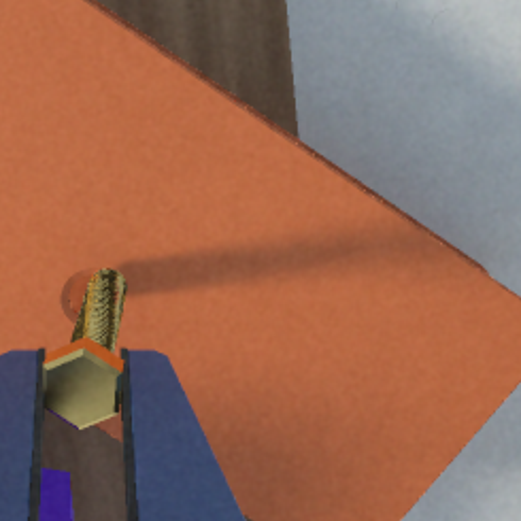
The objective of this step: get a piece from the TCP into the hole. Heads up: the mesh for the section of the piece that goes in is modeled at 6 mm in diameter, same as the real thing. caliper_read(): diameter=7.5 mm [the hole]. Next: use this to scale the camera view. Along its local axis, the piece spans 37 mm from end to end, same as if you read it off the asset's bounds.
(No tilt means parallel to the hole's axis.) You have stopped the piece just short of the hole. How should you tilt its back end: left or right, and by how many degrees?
Right, 6.5°

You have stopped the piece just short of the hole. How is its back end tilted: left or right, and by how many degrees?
Left, 6.5°

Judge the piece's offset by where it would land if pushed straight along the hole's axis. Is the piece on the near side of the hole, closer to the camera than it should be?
Yes

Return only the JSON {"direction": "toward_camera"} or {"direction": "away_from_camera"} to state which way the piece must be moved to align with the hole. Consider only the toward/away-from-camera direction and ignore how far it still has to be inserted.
{"direction": "away_from_camera"}

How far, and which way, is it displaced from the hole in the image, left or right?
2.4 mm right

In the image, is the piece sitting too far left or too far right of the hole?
Right

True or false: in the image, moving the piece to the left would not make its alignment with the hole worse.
True
